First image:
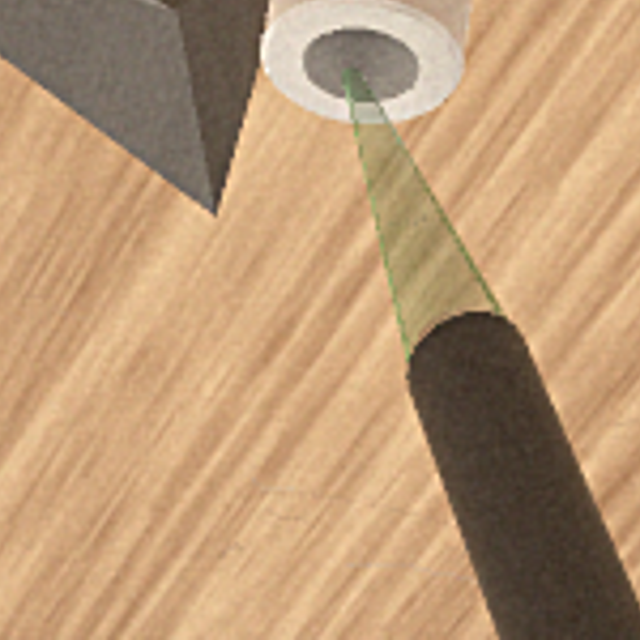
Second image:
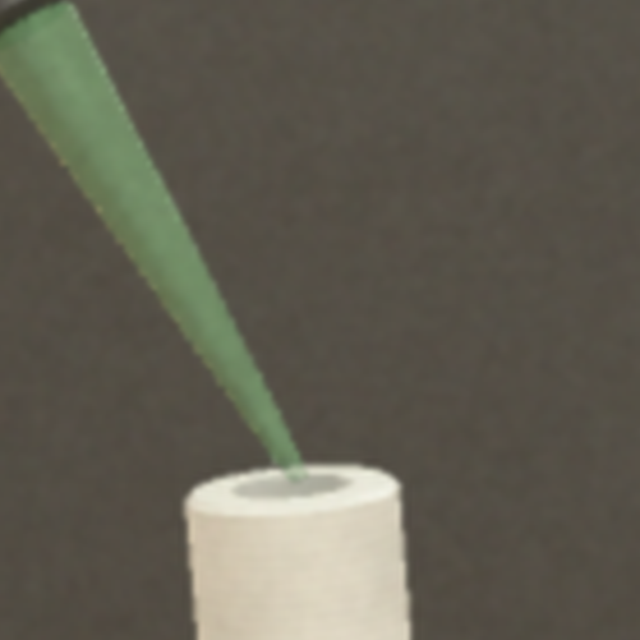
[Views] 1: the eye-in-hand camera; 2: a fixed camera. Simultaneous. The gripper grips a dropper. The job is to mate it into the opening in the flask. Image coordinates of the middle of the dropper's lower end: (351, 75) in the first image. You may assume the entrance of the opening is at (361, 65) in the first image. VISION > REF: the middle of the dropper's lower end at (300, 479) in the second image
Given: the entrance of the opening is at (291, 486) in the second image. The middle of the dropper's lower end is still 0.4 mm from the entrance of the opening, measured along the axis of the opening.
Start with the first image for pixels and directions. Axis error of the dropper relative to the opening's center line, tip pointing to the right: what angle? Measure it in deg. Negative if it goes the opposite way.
-15

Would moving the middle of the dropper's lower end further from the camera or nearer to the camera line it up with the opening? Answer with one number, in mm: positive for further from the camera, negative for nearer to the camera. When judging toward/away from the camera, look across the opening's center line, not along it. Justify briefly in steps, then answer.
The first image: tip at (351, 75), opening at (361, 65)
The second image: tip at (300, 479), opening at (291, 486)
Let g be the gap along the axis, d the offset away from the first image's camera, and s the offset to the right in the first image
s ≈ -0.5 mm
In the first image it looks 0.6 mm out along the axis: 0.79 g + 0.61 d = 0.6
In the second image it looks 0.5 mm across the axis (right is positive): 1.0 d - 0.08 s = 0.5
Solving: g = 0.4 mm, d = 0.5 mm
Answer: -0.5

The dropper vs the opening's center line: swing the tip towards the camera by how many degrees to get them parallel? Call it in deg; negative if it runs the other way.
+26
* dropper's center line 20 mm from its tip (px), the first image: (423, 256)
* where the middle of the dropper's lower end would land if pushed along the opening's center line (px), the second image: (300, 487)
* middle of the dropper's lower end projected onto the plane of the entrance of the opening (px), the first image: (352, 69)

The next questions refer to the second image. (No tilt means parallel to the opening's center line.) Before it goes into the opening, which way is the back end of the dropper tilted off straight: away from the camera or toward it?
The back end is tilted 15° away from the camera.

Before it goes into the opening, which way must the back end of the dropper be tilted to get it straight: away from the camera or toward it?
The back end must be tilted 15° toward the camera.
